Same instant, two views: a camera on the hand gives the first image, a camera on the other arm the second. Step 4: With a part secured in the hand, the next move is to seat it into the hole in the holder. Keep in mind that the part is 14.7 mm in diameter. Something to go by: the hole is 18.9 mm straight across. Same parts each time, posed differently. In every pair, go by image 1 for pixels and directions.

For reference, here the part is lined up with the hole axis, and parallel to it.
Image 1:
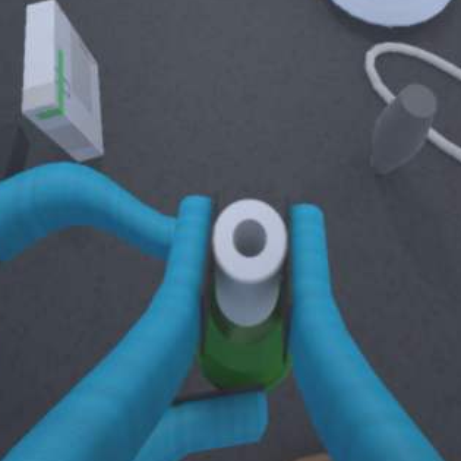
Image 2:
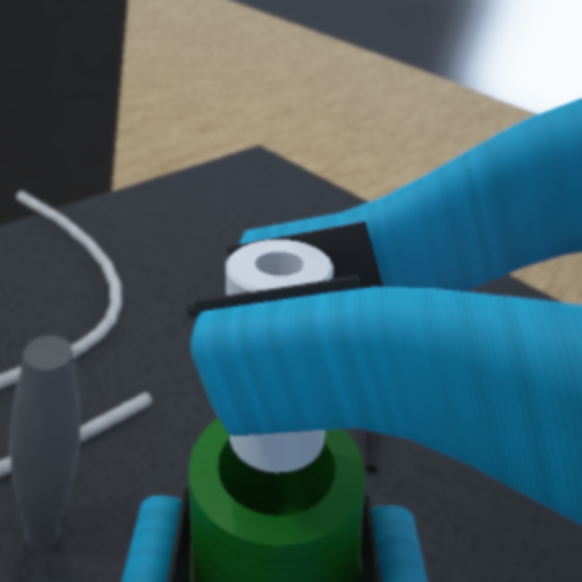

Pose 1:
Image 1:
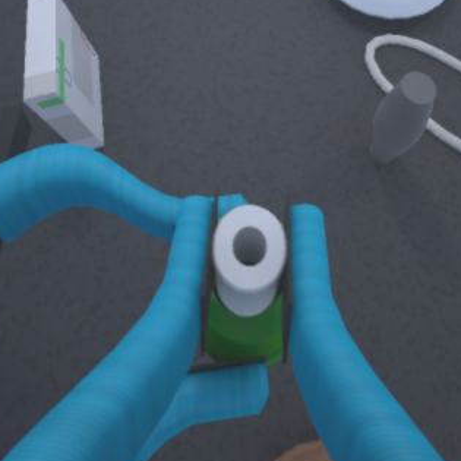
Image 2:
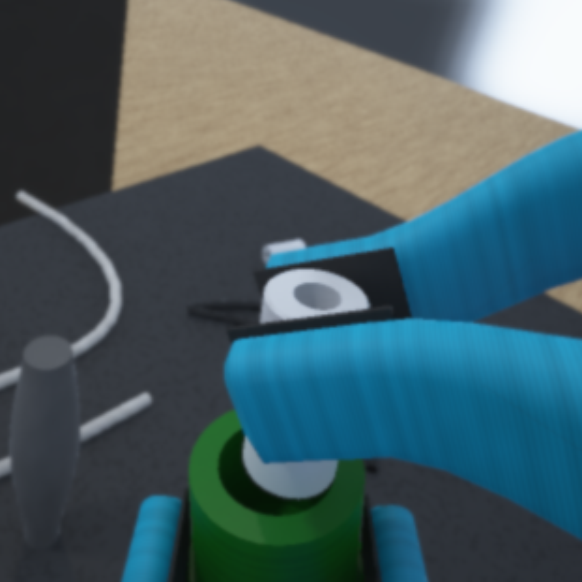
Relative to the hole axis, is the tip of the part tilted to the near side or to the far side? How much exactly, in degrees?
6° to the far side

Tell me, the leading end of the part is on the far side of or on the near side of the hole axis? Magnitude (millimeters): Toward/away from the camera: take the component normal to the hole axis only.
2 mm to the near side

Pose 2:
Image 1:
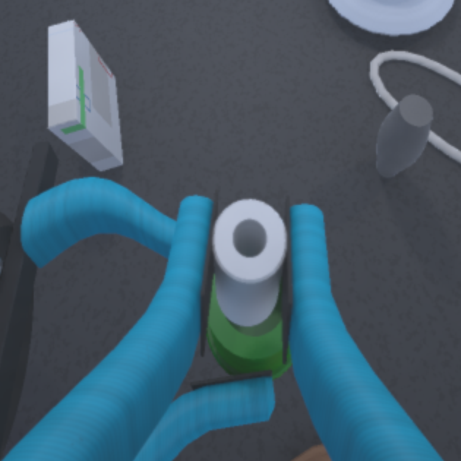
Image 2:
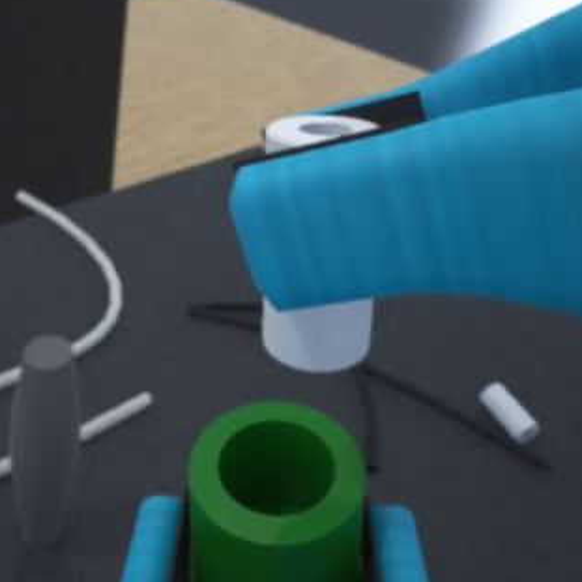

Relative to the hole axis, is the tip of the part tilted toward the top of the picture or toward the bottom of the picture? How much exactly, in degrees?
0°

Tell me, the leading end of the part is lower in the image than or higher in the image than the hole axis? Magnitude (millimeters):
5 mm lower
